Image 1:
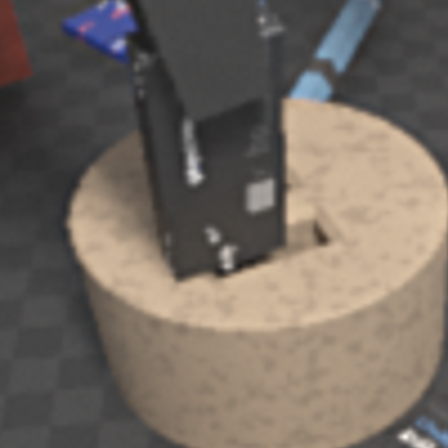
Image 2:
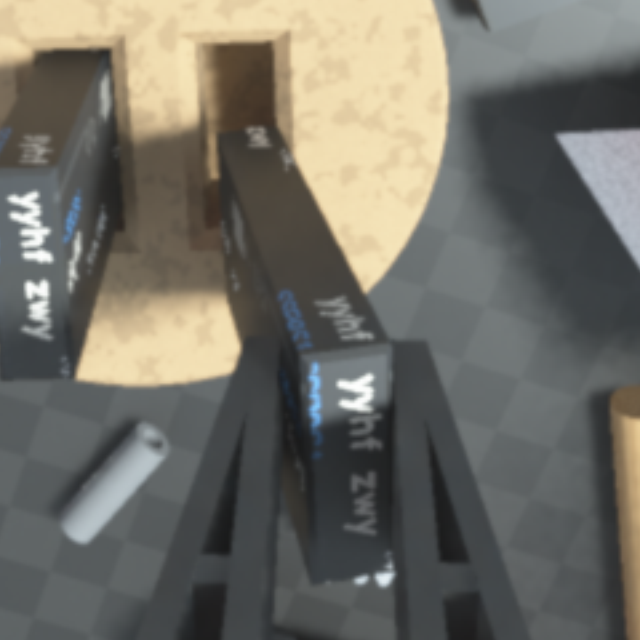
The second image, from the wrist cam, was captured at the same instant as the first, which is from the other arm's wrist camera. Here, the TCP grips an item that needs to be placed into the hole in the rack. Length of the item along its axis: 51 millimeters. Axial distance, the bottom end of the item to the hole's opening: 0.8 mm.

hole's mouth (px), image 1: (266, 239)
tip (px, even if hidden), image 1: (225, 253)
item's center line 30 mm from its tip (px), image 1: (214, 135)
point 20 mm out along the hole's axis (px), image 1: (256, 154)
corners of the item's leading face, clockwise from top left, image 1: (165, 259), (269, 225), (283, 248), (178, 282)
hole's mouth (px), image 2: (238, 142)
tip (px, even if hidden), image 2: (250, 212)
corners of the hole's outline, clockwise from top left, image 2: (193, 48), (273, 45), (281, 233), (204, 236)
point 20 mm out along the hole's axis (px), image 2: (234, 212)
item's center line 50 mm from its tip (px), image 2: (347, 462)
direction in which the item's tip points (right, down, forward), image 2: [-0.17, -0.27, 0.95]
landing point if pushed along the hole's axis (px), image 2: (250, 209)
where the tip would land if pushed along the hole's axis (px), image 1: (225, 256)
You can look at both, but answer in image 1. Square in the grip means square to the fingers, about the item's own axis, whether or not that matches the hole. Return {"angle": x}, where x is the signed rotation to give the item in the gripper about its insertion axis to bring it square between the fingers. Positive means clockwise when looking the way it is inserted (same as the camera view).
{"angle": 2}
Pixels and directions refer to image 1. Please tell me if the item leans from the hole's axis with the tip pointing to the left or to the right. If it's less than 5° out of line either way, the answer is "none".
none
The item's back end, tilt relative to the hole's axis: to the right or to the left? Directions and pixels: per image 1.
right
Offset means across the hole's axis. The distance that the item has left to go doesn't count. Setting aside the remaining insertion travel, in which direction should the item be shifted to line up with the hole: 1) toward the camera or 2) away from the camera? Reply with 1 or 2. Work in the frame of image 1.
2
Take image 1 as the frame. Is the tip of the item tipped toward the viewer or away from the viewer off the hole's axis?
away
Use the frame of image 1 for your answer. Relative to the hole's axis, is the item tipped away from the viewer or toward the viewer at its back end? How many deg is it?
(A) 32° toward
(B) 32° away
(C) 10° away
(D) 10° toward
D
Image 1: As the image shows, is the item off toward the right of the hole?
No
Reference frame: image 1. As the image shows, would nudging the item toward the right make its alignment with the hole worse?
No
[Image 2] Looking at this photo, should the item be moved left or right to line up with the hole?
It should be moved left.
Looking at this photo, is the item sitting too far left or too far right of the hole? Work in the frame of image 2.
It's sitting too far right.
